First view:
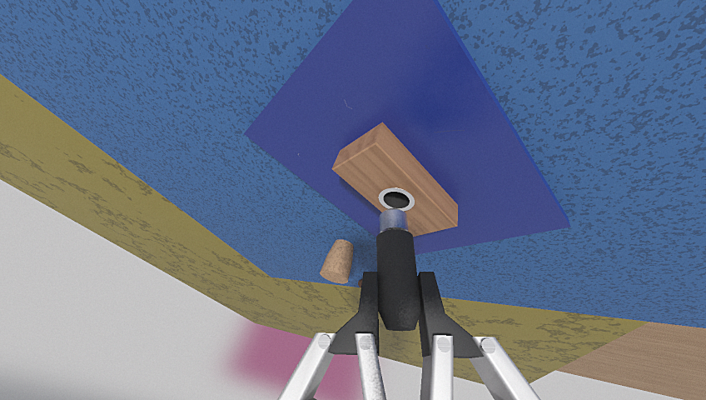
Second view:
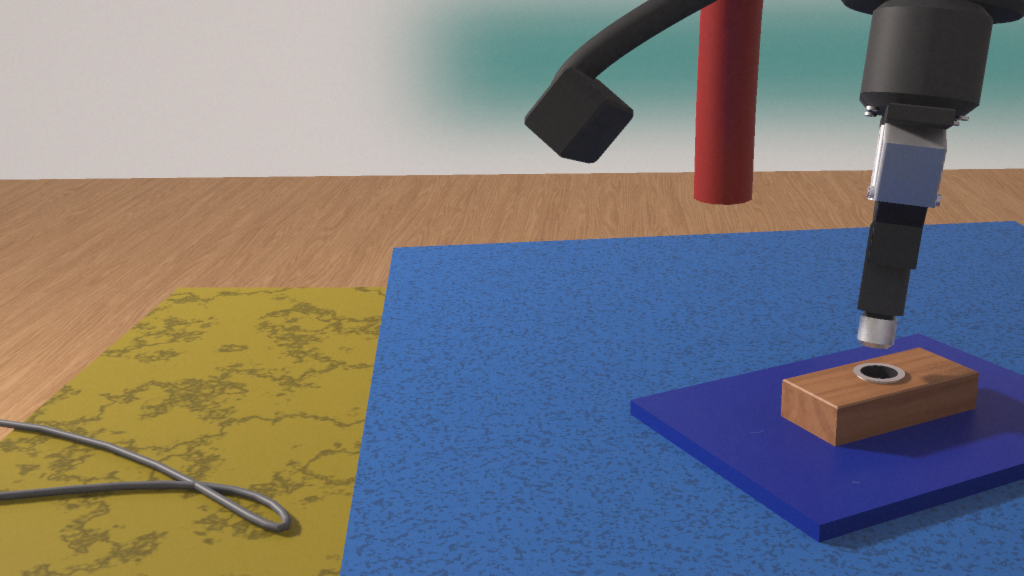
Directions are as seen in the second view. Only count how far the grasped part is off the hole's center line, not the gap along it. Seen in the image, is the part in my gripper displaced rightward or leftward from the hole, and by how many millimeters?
Leftward, 2 mm
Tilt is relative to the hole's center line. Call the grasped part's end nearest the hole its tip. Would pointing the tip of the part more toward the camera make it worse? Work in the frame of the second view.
Yes
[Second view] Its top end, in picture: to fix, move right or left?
left
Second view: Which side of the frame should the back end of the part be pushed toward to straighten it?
Left
